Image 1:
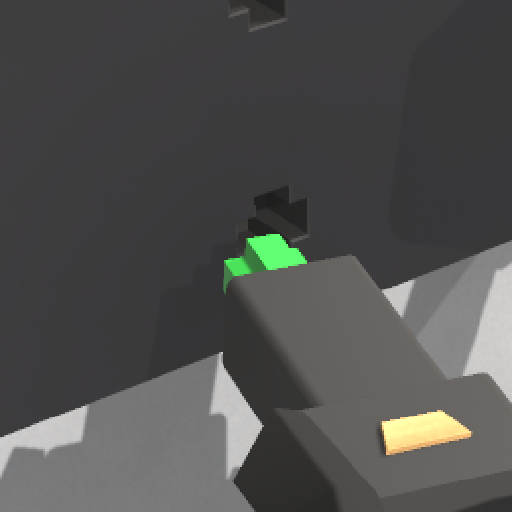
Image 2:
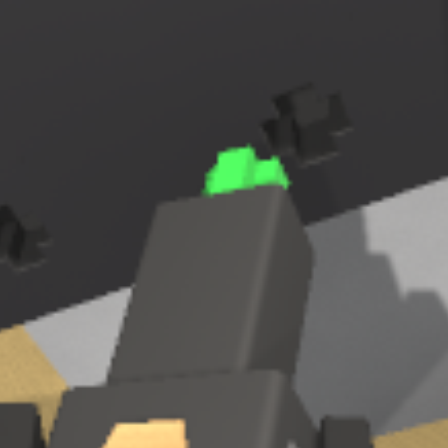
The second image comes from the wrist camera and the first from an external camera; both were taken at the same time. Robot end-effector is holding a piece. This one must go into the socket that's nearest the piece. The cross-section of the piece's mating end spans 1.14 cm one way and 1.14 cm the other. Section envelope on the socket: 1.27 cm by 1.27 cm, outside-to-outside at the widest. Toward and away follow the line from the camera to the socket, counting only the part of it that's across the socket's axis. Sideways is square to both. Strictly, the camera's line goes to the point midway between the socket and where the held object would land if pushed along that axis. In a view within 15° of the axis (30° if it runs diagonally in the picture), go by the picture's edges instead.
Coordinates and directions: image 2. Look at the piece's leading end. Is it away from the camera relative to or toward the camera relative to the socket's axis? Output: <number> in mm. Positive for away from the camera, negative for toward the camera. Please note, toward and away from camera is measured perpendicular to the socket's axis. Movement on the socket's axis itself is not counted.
2.3

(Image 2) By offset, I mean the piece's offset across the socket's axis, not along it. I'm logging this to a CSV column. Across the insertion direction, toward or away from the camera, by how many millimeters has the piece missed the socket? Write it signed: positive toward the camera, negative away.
-2.3

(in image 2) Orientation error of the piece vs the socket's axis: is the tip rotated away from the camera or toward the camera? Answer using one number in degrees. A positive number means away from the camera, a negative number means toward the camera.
-10.3

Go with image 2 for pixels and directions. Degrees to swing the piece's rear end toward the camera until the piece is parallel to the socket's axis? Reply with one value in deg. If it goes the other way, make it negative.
10.3

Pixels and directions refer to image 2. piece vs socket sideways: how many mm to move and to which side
8.9 mm, right

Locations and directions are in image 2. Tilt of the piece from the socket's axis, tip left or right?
right

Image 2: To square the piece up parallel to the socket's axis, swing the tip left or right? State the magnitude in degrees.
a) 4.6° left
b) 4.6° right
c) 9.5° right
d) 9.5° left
d

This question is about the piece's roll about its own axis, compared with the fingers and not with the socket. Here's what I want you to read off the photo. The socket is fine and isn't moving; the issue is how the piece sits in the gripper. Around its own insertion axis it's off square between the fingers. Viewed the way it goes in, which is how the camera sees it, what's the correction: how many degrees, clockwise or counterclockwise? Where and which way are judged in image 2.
25.7 degrees clockwise

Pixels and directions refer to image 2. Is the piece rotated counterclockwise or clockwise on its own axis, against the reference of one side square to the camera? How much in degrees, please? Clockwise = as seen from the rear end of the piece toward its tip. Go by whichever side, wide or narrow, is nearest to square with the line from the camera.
counterclockwise, 30.6°
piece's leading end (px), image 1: [259, 267]
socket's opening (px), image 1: [274, 229]
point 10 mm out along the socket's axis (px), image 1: [312, 255]
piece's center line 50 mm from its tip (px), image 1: [400, 469]
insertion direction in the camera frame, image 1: [-0.63, -0.34, 0.70]
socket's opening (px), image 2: [305, 126]
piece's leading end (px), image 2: [248, 176]
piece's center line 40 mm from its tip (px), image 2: [199, 390]
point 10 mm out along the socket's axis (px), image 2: [307, 162]
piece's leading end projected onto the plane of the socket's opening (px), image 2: [249, 143]
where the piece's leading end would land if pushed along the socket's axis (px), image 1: [223, 242]

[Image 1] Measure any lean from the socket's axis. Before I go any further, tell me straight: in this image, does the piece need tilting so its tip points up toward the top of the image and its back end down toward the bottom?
No
